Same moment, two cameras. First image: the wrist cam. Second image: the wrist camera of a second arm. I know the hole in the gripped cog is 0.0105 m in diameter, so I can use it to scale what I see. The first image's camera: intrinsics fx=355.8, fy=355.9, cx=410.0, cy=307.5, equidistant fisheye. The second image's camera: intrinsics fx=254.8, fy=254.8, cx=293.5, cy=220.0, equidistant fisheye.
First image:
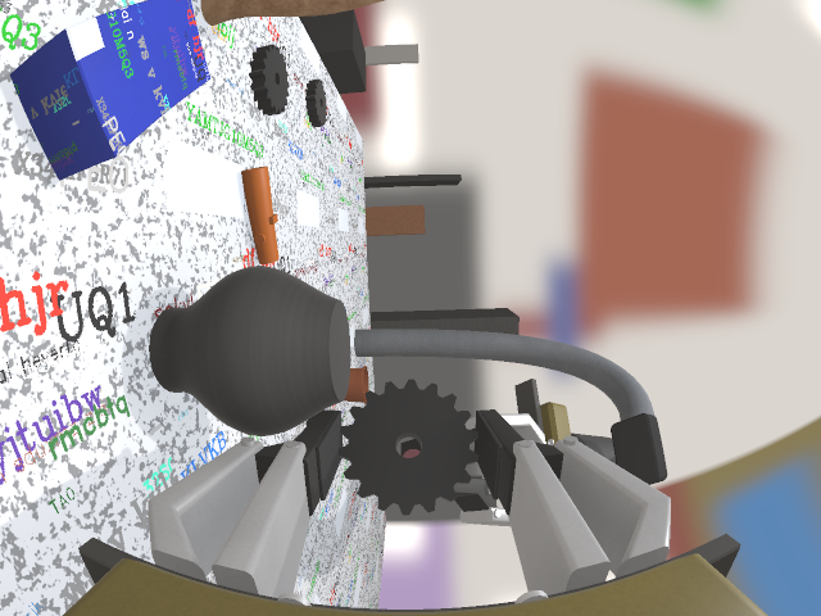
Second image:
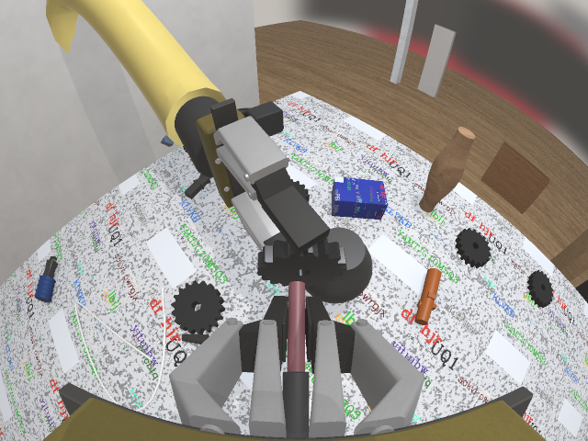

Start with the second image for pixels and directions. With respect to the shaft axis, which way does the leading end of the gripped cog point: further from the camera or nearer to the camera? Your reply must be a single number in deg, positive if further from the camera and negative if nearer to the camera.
0.0

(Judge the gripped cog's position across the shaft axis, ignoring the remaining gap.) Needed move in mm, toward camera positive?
2 mm

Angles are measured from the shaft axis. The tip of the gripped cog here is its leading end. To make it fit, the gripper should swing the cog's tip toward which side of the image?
Left

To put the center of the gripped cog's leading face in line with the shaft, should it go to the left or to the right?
Left

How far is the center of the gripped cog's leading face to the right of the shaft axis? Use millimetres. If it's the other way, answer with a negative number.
3

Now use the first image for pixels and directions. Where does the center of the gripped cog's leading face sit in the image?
(408, 449)

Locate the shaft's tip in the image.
(413, 459)

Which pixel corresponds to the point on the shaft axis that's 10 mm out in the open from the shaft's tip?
(413, 455)

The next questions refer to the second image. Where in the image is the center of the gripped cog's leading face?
(302, 272)

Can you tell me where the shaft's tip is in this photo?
(296, 283)

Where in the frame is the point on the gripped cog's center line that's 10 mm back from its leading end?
(301, 258)

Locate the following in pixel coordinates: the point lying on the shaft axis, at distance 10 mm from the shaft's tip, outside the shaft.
(297, 268)

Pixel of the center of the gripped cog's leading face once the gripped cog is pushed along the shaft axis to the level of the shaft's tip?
(302, 285)

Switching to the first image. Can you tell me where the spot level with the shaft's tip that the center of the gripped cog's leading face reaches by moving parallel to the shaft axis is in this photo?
(408, 452)

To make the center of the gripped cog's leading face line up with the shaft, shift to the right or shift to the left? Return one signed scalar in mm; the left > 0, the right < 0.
-2

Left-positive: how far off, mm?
2 mm

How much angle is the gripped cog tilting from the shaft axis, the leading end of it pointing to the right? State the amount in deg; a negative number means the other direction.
0.0
